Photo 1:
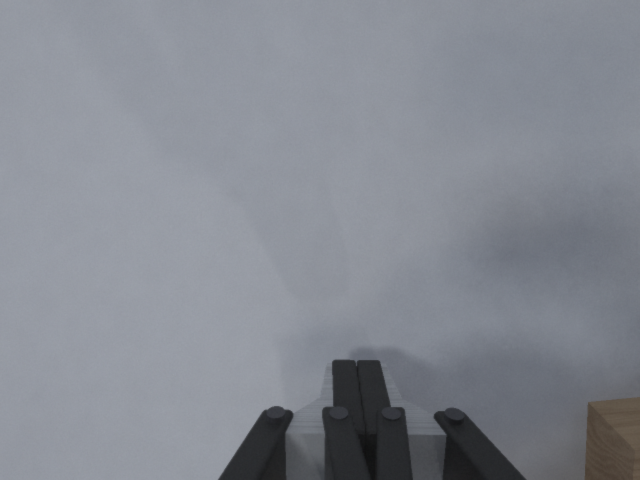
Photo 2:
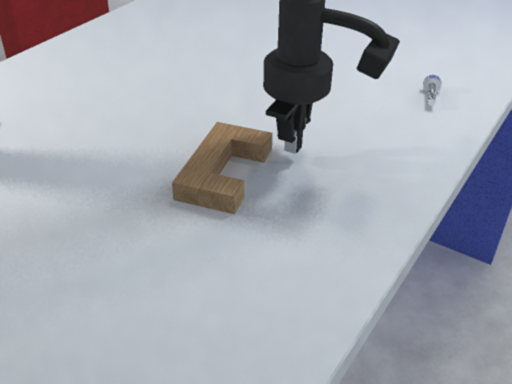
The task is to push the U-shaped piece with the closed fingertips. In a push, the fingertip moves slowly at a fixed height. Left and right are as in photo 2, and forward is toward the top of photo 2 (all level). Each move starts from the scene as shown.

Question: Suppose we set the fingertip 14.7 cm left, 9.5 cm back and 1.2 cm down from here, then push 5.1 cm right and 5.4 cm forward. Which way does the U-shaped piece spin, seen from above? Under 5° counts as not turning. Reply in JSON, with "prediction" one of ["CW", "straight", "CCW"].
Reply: {"prediction": "straight"}

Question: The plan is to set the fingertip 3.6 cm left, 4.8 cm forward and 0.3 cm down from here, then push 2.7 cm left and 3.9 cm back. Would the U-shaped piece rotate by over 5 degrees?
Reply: No

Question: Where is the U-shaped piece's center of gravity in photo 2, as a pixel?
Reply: (219, 163)
